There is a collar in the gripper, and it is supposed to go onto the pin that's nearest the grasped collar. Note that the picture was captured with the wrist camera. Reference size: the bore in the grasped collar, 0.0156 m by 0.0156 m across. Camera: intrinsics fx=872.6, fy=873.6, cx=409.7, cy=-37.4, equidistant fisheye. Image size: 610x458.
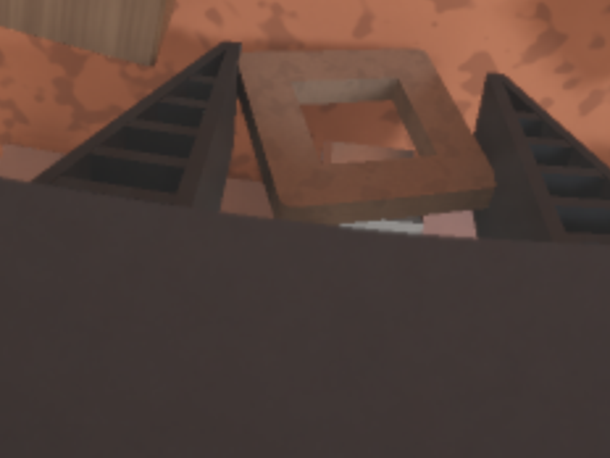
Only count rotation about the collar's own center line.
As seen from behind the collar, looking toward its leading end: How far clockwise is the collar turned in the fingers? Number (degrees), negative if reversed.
-18
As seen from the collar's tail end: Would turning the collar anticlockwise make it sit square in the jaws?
no
